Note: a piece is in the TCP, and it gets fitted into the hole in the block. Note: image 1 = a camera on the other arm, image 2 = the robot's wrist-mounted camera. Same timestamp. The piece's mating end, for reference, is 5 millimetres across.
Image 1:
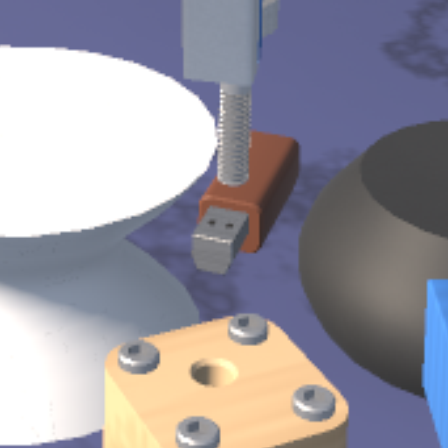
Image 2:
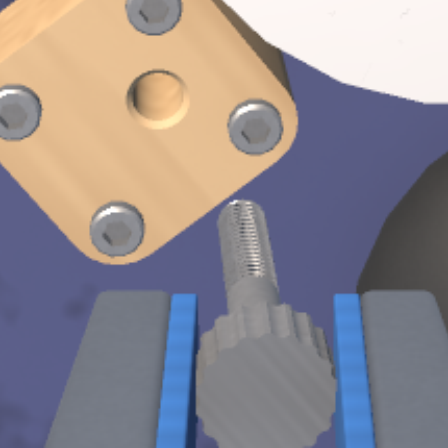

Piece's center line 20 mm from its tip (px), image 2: (257, 329)
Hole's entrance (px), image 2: (158, 99)
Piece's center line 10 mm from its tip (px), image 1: (234, 119)
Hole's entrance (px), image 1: (213, 372)
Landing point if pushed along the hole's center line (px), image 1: (227, 343)
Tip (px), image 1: (232, 178)

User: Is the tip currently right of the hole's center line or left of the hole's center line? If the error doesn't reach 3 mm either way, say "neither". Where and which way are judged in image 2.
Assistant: Right

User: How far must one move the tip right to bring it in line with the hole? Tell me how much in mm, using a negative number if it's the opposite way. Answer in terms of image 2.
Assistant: -7.8

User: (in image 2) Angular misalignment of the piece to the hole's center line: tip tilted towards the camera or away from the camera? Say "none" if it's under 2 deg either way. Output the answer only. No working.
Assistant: none
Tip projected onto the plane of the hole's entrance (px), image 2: (224, 103)

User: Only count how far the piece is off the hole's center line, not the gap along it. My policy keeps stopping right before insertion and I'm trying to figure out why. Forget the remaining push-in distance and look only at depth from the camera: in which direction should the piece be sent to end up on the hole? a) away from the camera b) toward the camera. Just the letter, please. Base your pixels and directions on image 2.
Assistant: b
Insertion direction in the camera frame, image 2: [-0.08, -0.23, 0.97]
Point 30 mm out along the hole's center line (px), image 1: (219, 195)
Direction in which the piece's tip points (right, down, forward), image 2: [-0.08, -0.23, 0.97]
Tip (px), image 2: (241, 220)
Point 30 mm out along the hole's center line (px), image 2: (163, 222)

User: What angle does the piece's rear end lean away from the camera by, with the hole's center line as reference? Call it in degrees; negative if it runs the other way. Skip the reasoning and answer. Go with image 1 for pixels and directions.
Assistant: 0

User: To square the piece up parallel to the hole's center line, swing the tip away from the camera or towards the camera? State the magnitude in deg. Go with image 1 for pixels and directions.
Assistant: 0 deg
